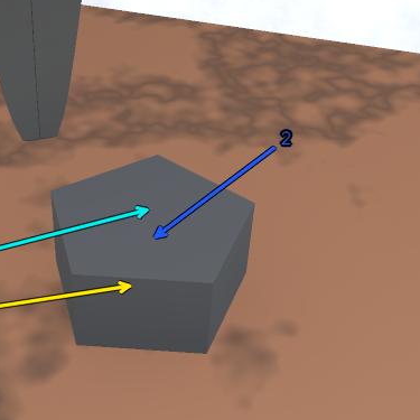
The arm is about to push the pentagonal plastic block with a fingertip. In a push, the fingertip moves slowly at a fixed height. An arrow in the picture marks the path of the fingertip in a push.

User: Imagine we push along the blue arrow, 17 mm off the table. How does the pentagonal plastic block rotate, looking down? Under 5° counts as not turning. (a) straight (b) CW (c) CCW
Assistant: a
